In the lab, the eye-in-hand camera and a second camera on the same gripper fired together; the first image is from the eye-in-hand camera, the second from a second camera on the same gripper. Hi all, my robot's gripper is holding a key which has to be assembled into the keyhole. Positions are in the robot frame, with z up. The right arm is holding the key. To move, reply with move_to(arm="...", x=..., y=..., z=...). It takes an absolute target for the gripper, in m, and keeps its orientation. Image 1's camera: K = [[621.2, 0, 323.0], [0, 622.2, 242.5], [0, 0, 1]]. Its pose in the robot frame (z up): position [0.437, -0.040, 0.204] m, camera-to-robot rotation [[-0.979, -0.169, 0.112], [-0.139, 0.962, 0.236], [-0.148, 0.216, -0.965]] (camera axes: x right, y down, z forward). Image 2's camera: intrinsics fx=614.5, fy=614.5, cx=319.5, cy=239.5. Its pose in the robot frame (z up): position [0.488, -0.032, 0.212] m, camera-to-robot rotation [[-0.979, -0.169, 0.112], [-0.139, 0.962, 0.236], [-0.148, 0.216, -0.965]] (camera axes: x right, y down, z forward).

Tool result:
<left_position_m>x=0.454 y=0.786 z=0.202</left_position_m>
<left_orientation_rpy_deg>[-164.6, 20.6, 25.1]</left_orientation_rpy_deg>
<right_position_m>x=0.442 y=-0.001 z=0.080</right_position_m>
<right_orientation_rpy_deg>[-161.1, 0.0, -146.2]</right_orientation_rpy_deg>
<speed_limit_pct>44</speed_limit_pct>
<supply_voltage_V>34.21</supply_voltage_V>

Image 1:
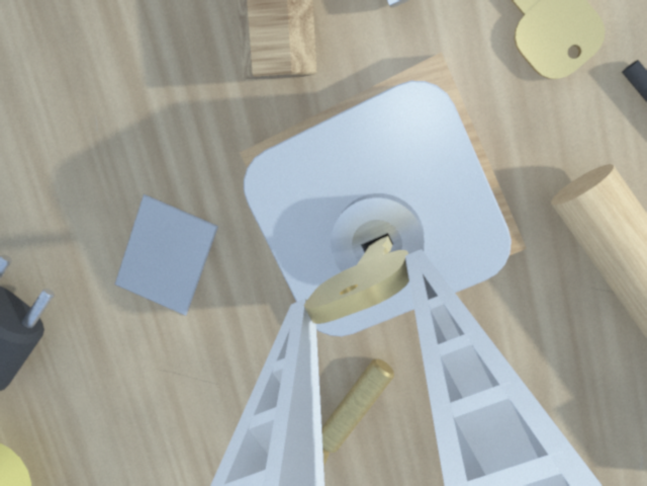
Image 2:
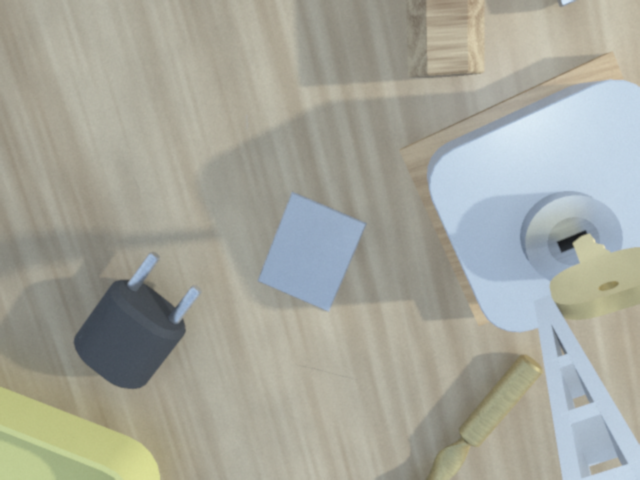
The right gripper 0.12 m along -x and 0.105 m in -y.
move_to(arm="right", x=0.322, y=-0.106, z=0.080)

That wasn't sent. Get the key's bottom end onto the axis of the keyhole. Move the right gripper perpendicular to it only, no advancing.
move_to(arm="right", x=0.444, y=0.001, z=0.080)
